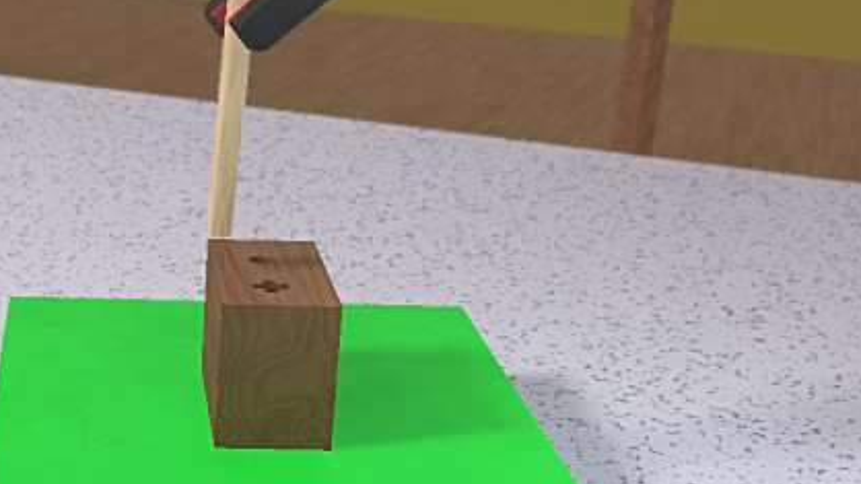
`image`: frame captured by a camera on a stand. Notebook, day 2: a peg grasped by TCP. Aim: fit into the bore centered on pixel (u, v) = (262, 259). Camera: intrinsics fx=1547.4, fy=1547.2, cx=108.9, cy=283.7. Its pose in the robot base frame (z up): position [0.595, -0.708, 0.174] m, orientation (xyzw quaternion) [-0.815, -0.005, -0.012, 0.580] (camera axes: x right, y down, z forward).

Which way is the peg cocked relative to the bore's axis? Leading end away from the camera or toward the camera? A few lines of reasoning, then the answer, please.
If it were straight, the peg would be seen about 73° from end-on
It's seen about 68° from end-on
Its top leans 73 - 68 = 5° toward the camera, so its leading end points away from the camera
Answer: away

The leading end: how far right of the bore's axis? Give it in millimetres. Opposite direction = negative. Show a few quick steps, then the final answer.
Leading end at (219, 232), bore at (262, 259)
Gap along the axis ≈ 8.7 mm
Pushed straight in, it lands at (217, 268)
Its miss has a component of 44.8 px left
Scale that way ≈ 4.29 px/mm
Offset = 44.8 / 4.29 = 10.4 mm
Answer: -10.4

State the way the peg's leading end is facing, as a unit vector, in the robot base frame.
[-0.03, 0.10, -0.99]

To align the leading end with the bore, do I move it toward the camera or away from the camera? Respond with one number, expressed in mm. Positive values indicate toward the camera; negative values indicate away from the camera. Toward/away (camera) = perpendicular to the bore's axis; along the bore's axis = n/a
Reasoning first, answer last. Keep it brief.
Leading end at (219, 232), bore at (262, 259)
Gap along the axis ≈ 8.7 mm
Pushed straight in, it lands at (217, 268)
Its miss has a component of 11.7 px toward the camera
Scale that way ≈ 1.33 px/mm
Offset = 11.7 / 1.33 = 8.8 mm
Answer: -8.8

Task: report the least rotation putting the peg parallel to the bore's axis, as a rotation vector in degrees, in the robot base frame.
[-6, -2, 0]

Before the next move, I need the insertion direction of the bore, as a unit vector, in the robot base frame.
[0.00, 0.00, -1.00]
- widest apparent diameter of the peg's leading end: 26 px
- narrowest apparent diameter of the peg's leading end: 10 px
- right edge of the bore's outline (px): (275, 260)
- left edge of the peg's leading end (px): (206, 231)
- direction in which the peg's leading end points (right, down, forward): [-0.06, 0.91, 0.42]
